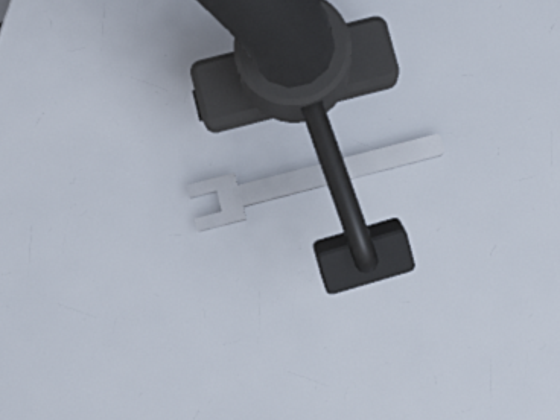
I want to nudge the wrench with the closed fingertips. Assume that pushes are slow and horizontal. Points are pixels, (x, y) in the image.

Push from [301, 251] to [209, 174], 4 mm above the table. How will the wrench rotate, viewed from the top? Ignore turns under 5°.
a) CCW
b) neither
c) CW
c
